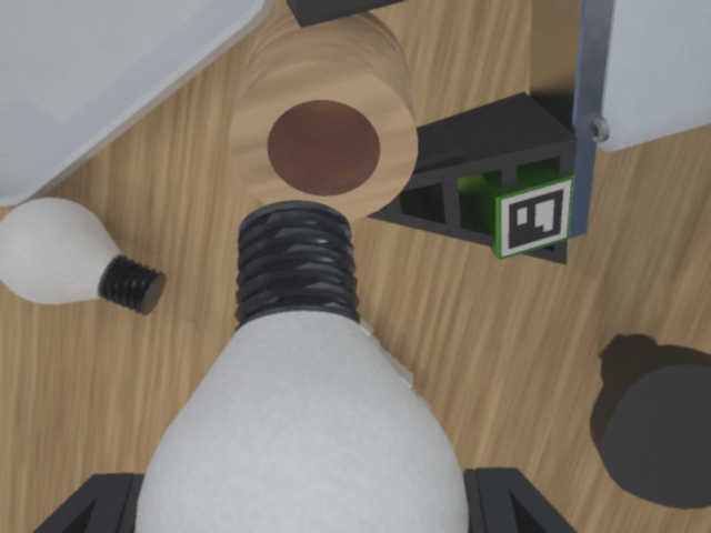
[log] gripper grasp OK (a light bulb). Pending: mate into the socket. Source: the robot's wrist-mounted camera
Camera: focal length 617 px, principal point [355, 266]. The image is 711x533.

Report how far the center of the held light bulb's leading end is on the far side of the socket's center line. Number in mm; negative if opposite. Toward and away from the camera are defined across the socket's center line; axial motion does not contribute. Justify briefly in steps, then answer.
Leading end at [295, 230], socket at [323, 151]
Gap along the axis ≈ 16.3 mm
Pushed straight in, it lands at [301, 166]
Its miss has a component of 17.6 px away from the camera
Scale that way ≈ 5.14 px/mm
Offset = 17.6 / 5.14 = 3.4 mm
=> 3.4

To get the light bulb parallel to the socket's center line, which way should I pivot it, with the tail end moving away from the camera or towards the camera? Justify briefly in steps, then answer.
If it were straight, the light bulb would be seen about 41° from end-on
It's seen about 57° from end-on
Its tail end leans 57 - 41 = 16° away from the camera, so its leading end points towards the camera
=> towards

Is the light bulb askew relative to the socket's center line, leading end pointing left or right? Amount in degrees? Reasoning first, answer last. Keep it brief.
Leading end at [295, 230]
30 mm back along its center line: [302, 437]
If it were straight, that would be at [277, 406]
The difference has a component of 27.9 px right
At about 8.61 px/mm, that's 27.9 / 8.61 = 3.2 mm
Its tail end leans asin(3.2 / 30) = 6° that way, so its leading end points left
=> left, 6°

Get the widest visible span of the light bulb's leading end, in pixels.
106 px

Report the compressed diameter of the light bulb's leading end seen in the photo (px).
57 px

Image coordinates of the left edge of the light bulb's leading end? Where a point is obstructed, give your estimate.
[241, 231]

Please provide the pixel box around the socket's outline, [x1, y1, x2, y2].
[267, 100, 379, 196]

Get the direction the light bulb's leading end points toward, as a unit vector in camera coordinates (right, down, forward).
[-0.08, -0.87, 0.49]

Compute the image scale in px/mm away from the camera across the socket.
5.3
